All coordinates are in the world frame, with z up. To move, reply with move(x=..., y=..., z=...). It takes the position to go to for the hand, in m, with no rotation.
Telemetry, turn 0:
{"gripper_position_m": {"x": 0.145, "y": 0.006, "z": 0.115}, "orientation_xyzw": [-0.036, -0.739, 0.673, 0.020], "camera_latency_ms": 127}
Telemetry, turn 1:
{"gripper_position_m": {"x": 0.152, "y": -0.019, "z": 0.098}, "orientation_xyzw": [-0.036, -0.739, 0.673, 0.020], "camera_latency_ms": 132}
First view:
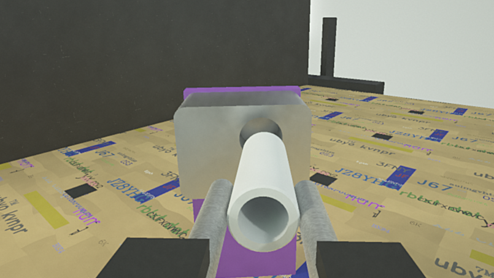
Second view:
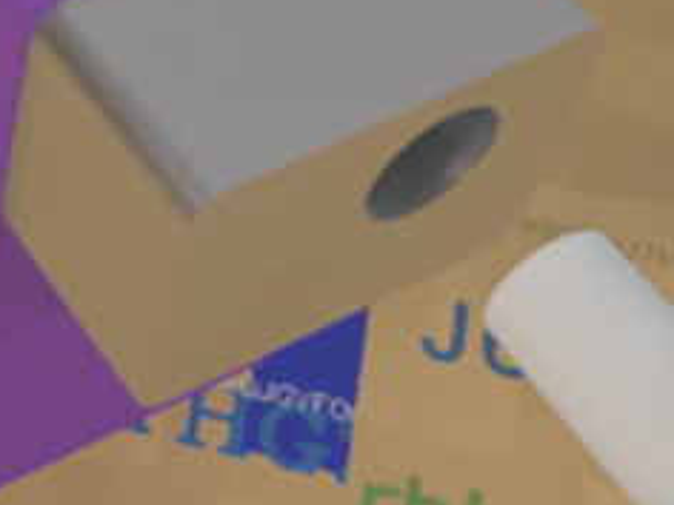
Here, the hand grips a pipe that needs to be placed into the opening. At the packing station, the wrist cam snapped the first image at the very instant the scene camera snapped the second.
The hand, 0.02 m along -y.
move(x=0.152, y=-0.039, z=0.098)
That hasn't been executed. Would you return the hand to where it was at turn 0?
move(x=0.145, y=0.006, z=0.115)
